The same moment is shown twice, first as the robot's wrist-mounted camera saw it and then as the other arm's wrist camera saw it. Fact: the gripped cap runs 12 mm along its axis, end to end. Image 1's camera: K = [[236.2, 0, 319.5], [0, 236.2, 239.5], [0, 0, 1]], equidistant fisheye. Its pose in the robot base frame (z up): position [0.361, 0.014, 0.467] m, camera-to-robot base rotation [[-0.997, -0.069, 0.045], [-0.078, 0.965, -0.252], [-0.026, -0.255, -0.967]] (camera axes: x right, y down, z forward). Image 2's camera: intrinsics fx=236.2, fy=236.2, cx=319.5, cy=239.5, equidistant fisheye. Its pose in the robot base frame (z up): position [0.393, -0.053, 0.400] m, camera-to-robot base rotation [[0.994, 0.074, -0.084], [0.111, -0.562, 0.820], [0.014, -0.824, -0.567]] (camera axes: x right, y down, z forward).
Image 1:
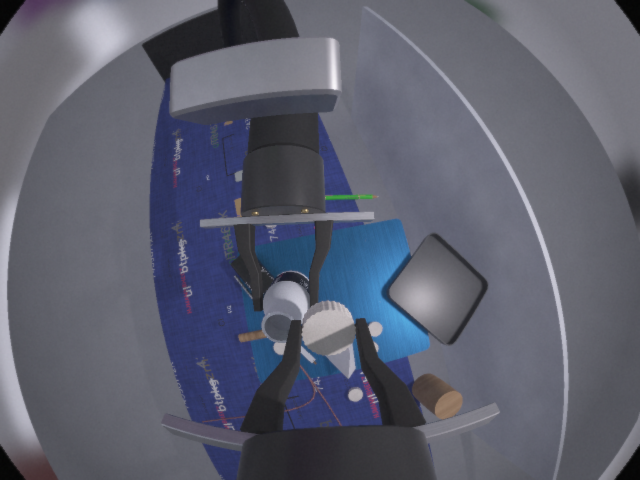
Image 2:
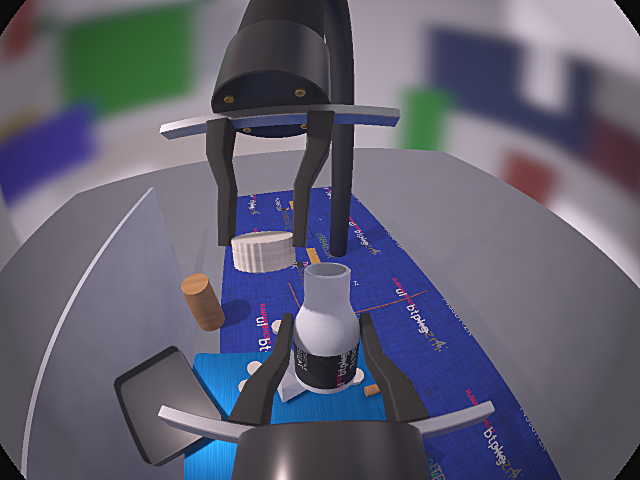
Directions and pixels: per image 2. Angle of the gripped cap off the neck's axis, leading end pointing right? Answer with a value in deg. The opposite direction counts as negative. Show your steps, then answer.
Leading end at (265, 262)
10 mm back along its center line: (263, 241)
If it were straight, that would be at (263, 241)
The difference has a component of 0.8 px left
At about 2.15 px/mm, that's 0.8 / 2.15 = 0.4 mm
Its rear end leans asin(0.4 / 10) = 2° that way, so its leading end points right
Final answer: 2

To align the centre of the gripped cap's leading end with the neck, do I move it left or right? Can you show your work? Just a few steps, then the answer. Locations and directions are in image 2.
Leading end at (265, 262), neck at (327, 269)
Gap along the axis ≈ 5.1 mm
Pushed straight on, it lands at (265, 272)
Its miss has a component of 61.9 px left
Scale that way ≈ 2.1 px/mm
Offset = 61.9 / 2.1 = 29.5 mm
Final answer: right

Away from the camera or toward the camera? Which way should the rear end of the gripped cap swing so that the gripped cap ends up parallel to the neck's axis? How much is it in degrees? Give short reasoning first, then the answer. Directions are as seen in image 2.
Leading end at (265, 262)
10 mm back along its center line: (263, 241)
If it were straight, that would be at (263, 241)
The difference has a component of 0.0 px away from the camera
At about 0.54 px/mm, that's 0.0 / 0.54 = 0.0 mm
Its rear end leans asin(0.0 / 10) = 0° that way
Final answer: 0°

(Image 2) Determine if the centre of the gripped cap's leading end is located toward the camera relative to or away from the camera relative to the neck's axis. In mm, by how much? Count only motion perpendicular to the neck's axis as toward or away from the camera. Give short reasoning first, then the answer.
Image 2: leading end at (265, 262), neck at (327, 269)
Image 1: leading end at (327, 323), neck at (279, 328)
Let g be the gap along the axis, d the offset away from image 2's camera, and s the offset to the right in image 2
s ≈ -29.5 mm
In image 2 it looks 2.7 mm out along the axis: 0.95 g + 0.32 d + 0.04 s = 2.7
In image 1 it looks -10.8 mm out along the axis: 0.51 g + 0.77 d + 0.39 s = -10.8
Solving: g = 4.9 mm, d = -2.3 mm
Final answer: toward, 2.3 mm
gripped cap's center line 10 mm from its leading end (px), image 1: (328, 331)
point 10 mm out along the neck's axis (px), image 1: (276, 336)
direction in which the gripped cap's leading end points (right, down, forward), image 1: [-0.04, -0.13, 0.99]
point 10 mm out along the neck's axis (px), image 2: (327, 249)
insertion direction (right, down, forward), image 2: [0.00, 0.98, 0.21]
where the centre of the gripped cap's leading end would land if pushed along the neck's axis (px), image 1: (327, 319)
